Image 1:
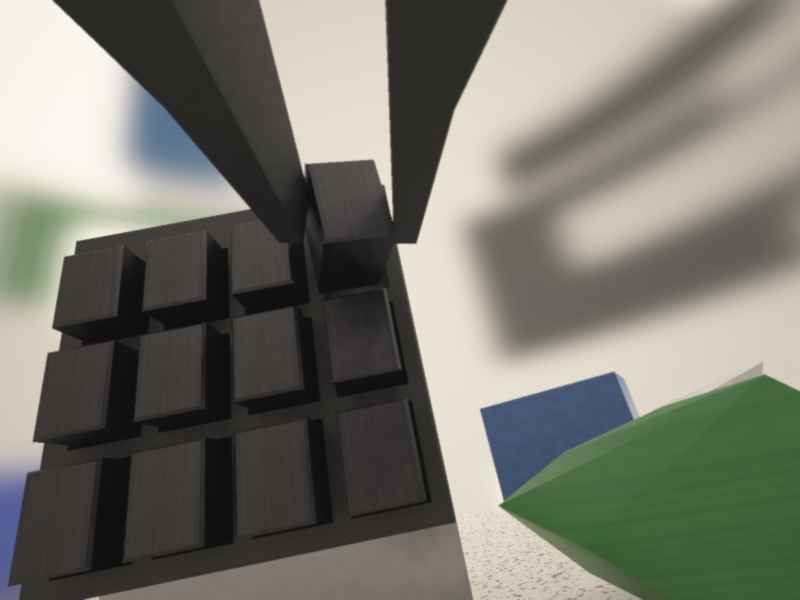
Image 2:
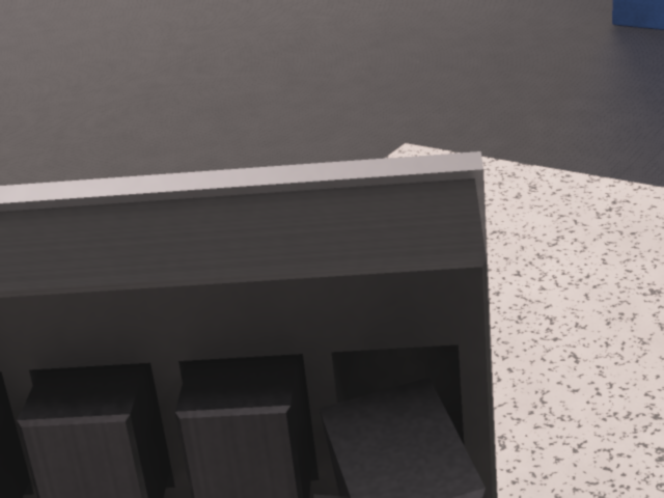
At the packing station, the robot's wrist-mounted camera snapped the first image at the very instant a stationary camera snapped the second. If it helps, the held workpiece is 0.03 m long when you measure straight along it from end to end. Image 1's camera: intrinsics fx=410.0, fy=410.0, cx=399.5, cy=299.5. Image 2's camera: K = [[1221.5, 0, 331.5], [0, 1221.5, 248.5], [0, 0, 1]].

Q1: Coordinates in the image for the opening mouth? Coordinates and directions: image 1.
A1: (351, 258)
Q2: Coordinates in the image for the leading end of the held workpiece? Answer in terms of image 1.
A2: (341, 256)
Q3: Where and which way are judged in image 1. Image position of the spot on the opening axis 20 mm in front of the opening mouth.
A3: (340, 223)
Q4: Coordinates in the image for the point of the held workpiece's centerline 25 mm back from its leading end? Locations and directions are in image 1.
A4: (348, 208)
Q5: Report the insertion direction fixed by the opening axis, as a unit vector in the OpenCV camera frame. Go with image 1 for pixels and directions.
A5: [0.05, 0.40, 0.92]
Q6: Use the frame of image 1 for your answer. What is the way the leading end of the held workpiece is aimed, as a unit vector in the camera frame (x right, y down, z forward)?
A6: [-0.21, 0.41, 0.89]
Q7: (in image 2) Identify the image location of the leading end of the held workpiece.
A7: (384, 446)
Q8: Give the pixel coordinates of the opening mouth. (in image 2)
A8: (400, 414)
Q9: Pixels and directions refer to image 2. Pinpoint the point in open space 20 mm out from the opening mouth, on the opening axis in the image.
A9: (401, 490)
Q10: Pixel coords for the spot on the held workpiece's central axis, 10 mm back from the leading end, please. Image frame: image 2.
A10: (400, 484)
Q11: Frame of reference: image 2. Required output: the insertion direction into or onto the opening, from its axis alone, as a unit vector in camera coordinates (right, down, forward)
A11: [0.04, -0.47, 0.88]
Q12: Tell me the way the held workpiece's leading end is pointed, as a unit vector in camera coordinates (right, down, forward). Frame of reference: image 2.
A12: [-0.21, -0.47, 0.86]
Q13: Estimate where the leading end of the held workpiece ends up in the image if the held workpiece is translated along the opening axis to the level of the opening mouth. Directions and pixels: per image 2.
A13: (384, 425)
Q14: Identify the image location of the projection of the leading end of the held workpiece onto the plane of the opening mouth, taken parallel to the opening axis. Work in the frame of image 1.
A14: (344, 265)
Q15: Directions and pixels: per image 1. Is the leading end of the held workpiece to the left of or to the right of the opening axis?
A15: left
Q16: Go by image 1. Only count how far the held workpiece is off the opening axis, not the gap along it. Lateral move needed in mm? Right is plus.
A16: 3.1 mm
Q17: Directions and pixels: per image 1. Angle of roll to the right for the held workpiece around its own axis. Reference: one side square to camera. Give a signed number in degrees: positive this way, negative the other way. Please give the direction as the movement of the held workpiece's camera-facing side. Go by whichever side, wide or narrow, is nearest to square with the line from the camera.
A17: 20
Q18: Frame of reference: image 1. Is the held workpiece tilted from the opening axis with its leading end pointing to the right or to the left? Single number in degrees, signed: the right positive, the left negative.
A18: -14
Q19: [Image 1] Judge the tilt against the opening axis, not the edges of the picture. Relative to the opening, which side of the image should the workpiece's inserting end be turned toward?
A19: Right
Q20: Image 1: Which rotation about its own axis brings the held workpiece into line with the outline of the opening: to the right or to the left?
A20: left
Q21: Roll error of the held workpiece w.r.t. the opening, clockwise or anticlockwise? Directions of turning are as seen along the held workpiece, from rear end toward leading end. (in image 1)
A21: anticlockwise
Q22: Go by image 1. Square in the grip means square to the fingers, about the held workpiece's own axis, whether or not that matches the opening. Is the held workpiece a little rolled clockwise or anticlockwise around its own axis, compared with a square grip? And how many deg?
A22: anticlockwise, 16°
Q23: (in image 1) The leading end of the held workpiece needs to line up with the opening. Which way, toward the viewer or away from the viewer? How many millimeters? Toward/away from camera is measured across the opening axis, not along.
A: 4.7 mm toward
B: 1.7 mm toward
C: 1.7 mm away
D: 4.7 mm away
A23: C
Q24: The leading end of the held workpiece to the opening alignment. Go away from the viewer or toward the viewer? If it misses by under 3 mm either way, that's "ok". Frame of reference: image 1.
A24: ok
